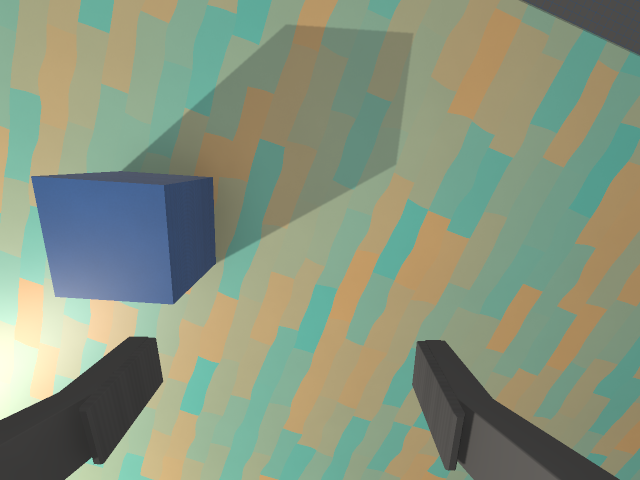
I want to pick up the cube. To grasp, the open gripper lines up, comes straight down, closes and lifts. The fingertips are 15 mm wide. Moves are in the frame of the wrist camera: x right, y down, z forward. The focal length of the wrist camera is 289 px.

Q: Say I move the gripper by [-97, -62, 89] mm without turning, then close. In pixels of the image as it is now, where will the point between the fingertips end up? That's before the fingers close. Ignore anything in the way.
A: [139, 192]

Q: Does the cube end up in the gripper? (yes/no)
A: yes
